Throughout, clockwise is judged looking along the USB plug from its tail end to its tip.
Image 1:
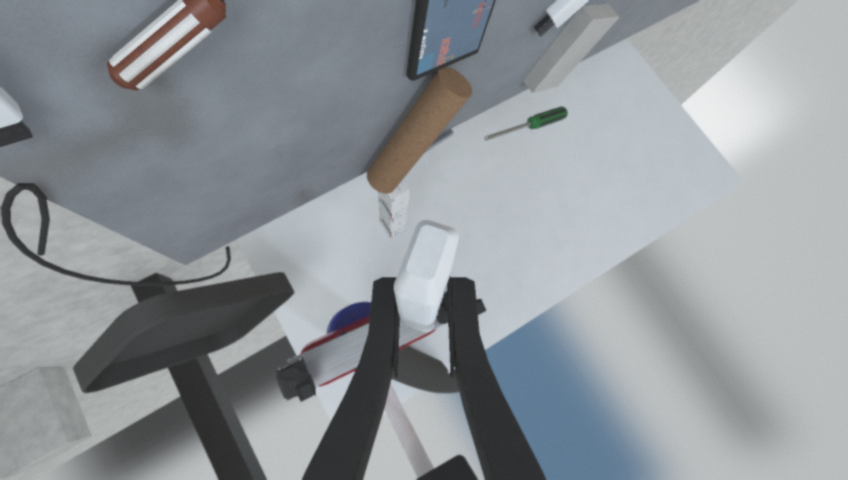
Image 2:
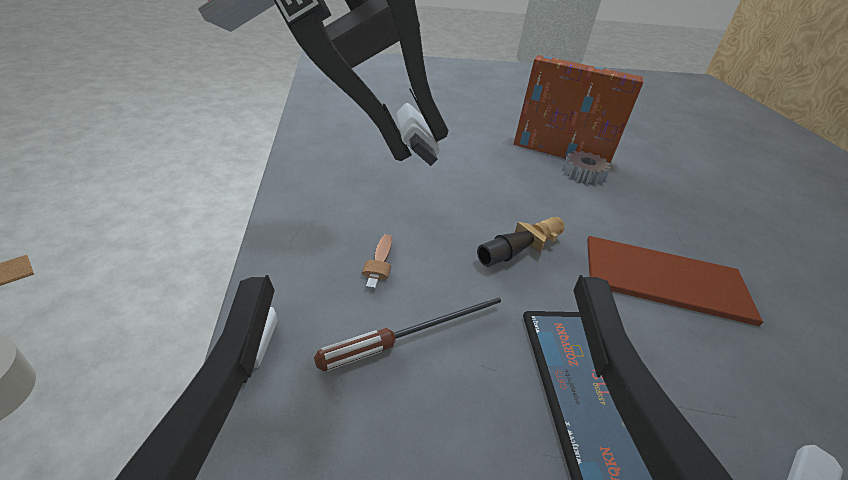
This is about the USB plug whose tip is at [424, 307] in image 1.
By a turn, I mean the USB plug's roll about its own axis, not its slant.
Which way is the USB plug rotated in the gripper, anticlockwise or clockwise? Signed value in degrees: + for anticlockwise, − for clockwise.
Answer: -19
